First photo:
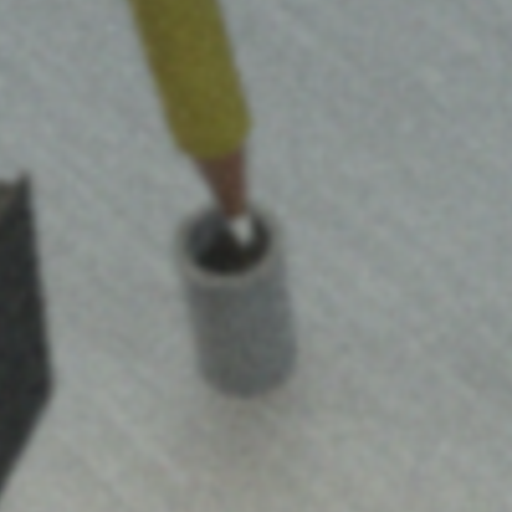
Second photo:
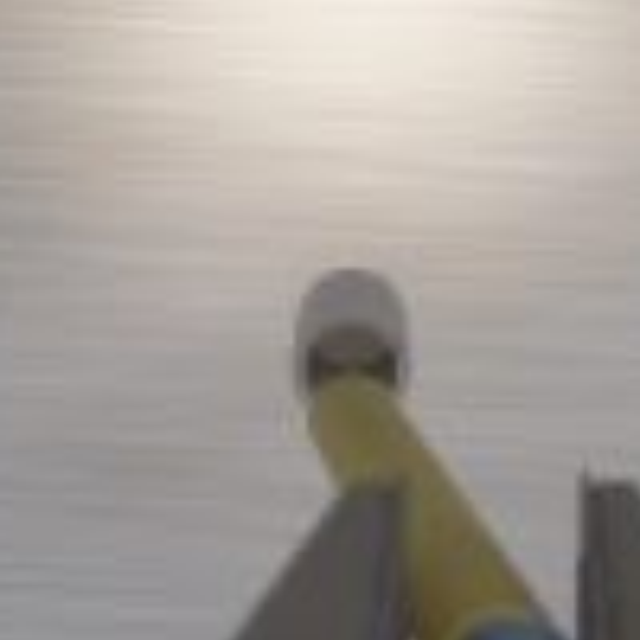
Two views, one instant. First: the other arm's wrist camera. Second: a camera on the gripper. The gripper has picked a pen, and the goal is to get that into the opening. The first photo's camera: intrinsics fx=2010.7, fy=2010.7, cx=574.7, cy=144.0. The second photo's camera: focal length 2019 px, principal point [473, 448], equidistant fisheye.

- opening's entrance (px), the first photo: [228, 241]
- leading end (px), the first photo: [244, 239]
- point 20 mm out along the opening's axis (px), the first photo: [211, 135]
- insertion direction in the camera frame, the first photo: [-0.04, 0.62, 0.78]
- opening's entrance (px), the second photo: [351, 368]
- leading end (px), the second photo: [327, 377]
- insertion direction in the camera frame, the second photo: [-0.06, -0.26, 0.96]
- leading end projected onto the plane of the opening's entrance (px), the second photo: [327, 372]
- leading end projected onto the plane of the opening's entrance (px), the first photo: [246, 251]

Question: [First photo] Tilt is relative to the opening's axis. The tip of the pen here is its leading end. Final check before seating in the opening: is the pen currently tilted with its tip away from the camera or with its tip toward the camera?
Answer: It is tilted with its tip 7° toward the camera.

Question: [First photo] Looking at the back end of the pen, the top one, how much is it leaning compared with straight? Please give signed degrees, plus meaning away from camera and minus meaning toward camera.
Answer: +7°

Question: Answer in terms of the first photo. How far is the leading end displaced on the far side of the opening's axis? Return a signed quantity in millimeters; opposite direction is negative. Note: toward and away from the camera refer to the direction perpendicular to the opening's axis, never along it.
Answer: -1.8

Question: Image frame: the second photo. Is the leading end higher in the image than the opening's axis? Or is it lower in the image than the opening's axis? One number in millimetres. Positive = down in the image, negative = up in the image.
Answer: +0.4
